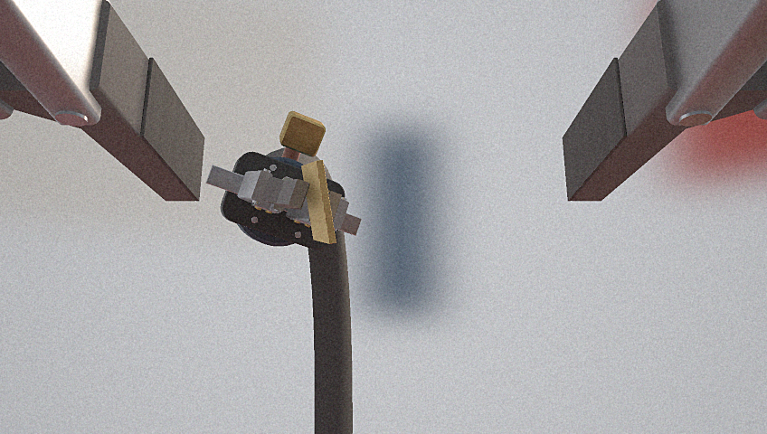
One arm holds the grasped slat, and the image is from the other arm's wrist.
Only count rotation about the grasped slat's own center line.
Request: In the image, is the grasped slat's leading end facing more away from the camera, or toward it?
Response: Toward

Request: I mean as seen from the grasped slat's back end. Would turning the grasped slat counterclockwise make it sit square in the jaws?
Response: Yes

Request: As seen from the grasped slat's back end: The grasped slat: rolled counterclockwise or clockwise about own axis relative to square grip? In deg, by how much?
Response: Clockwise, 29°

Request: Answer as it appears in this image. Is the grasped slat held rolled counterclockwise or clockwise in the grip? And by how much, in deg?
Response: Counterclockwise, 29°

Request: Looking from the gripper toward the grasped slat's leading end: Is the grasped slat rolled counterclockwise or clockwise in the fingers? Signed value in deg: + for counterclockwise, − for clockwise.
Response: -29
